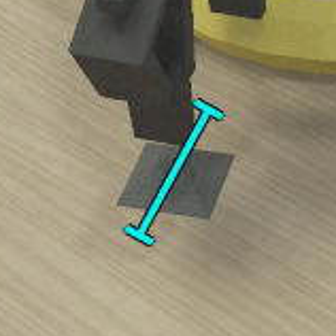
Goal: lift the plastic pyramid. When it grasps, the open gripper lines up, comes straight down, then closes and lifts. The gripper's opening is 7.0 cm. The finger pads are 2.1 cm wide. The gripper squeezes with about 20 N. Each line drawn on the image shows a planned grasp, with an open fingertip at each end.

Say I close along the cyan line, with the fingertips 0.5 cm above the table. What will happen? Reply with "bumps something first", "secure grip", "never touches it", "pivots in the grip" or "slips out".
slips out
